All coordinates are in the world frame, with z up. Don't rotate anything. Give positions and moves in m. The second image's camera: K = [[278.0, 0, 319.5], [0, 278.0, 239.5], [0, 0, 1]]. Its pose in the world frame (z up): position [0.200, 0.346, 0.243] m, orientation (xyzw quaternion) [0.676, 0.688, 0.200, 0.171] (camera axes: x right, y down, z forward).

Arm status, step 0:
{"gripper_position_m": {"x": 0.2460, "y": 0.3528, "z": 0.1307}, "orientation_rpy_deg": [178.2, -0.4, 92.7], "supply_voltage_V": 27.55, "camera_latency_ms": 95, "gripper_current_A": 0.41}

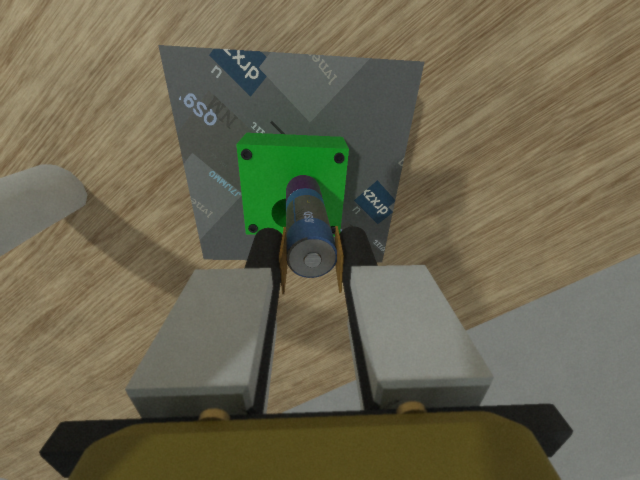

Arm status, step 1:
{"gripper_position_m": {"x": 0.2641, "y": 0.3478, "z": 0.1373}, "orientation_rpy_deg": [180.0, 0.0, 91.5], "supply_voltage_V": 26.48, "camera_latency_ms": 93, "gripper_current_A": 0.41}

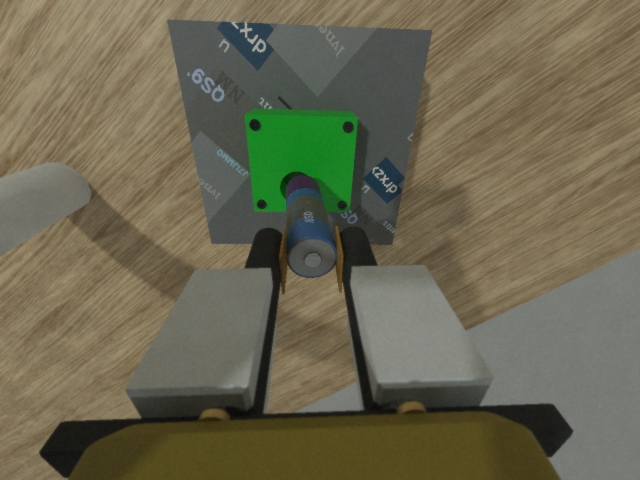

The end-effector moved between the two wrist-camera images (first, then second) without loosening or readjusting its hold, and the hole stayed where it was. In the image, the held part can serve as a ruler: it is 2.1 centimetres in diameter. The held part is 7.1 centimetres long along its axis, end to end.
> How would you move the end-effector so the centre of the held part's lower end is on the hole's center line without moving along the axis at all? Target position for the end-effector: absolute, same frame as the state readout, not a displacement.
{"x": 0.2673, "y": 0.3437, "z": 0.1373}
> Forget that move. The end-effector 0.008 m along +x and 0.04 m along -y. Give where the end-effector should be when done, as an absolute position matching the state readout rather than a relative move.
{"x": 0.2721, "y": 0.3078, "z": 0.1373}
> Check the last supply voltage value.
26.48 V
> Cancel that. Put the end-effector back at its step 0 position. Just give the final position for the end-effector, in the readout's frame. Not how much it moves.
{"x": 0.2460, "y": 0.3528, "z": 0.1307}
